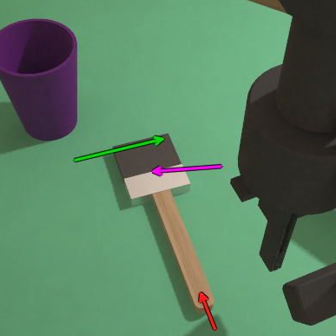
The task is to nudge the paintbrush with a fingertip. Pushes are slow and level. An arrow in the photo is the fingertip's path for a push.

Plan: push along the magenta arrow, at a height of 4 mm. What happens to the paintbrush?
It slides, and turns counterclockwise by about 15° (seen from above).
